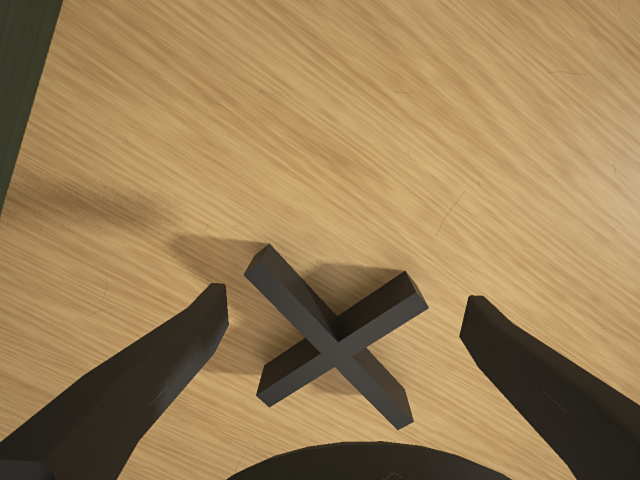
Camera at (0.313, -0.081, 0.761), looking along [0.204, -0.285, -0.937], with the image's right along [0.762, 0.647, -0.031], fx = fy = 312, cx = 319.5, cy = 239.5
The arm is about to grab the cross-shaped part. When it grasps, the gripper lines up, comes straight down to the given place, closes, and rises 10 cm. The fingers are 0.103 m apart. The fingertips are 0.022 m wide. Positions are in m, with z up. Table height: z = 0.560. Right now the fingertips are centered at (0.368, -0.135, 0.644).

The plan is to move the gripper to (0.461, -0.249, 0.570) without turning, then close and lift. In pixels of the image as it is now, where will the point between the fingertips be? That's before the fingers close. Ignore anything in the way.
(332, 412)

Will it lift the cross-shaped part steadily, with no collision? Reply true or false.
false
